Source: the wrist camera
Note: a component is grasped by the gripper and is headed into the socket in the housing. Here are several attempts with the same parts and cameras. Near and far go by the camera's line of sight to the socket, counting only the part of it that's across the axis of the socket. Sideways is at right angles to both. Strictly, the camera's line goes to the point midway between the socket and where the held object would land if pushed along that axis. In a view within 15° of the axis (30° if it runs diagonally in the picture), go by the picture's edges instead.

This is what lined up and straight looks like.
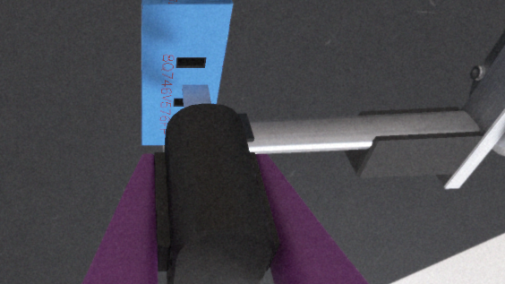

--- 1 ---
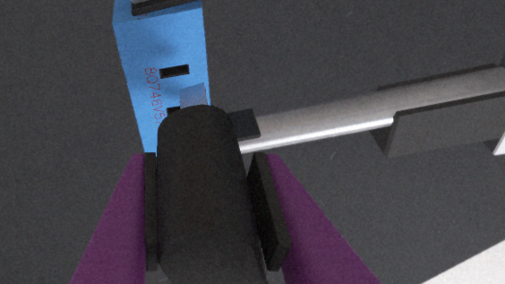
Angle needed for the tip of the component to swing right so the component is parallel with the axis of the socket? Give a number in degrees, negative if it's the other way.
-2
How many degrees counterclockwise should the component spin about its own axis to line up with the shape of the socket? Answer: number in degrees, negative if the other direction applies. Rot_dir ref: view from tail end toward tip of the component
-10
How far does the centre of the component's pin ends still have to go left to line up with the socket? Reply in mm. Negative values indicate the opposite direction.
+5.1
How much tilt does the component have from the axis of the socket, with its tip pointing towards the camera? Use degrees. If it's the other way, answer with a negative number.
0
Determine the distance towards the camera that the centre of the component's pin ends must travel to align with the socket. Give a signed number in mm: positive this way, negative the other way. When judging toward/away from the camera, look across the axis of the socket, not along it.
-0.1

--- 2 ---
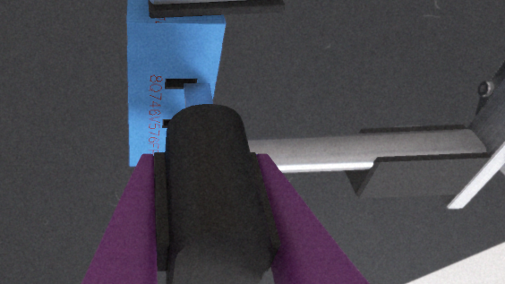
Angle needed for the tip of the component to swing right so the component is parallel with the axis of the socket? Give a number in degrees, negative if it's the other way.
-1
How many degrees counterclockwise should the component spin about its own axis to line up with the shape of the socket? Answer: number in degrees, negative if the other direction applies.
0
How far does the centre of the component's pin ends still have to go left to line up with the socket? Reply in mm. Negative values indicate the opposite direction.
+3.9
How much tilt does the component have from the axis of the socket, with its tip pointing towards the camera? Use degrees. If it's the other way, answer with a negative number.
0
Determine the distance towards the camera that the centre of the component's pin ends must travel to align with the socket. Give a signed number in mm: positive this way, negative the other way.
+1.0

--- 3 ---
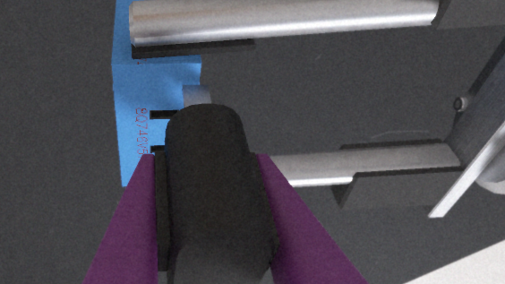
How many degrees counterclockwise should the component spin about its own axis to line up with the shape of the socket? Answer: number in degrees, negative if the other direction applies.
+1
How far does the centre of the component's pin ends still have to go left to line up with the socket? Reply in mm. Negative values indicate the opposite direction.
+8.2
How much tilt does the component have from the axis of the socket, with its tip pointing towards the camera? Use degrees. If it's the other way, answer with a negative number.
-2
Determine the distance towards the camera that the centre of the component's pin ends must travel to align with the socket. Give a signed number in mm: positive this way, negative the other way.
-8.6

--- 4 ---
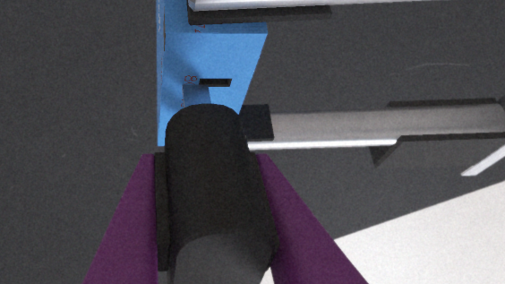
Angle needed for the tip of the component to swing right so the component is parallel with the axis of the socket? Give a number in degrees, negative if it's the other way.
+3
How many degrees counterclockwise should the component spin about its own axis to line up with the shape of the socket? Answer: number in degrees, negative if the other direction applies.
0
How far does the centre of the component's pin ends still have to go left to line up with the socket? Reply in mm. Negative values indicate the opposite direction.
-5.0
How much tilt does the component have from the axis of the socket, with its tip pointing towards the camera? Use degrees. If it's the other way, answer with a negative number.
-16
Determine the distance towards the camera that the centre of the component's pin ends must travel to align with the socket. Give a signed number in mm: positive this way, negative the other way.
0.0

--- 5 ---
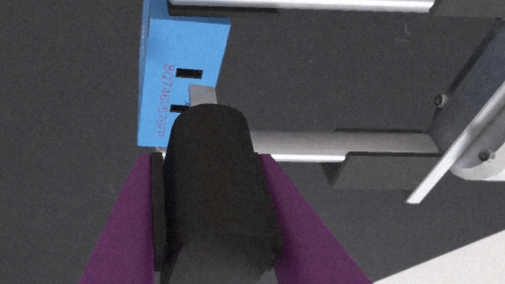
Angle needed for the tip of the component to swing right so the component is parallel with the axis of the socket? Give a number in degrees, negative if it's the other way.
-1
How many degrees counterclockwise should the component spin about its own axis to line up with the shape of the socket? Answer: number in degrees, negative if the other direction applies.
+2
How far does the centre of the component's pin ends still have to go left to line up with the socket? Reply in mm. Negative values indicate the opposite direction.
+2.2
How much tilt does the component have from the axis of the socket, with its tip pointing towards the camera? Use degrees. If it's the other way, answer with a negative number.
0
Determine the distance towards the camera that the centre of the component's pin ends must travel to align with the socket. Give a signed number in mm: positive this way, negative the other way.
-7.3

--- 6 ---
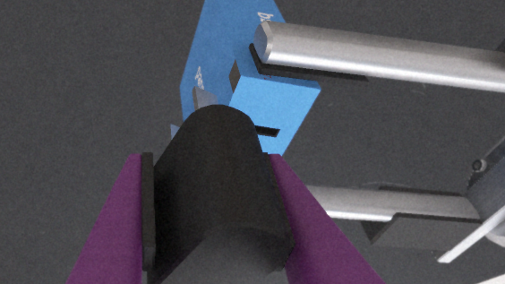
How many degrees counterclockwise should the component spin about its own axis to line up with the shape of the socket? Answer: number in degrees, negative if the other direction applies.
+15
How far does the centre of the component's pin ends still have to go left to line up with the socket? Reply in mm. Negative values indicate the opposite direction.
-15.0
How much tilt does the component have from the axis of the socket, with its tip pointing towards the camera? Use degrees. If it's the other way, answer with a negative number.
-2
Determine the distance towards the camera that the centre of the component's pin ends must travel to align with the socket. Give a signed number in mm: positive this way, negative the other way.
-20.0

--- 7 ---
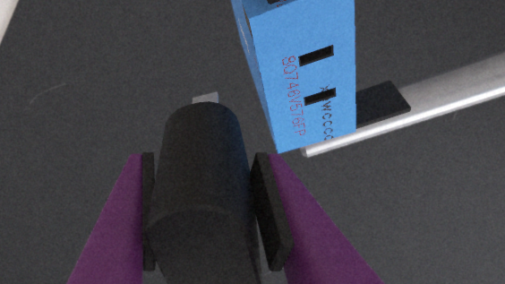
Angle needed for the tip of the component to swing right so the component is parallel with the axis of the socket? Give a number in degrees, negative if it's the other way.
-4
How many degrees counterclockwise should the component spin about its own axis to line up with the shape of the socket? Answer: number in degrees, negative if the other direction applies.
+3
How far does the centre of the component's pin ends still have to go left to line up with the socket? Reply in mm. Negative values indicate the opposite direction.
-27.4
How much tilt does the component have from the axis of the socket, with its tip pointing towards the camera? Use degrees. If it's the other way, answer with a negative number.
-11
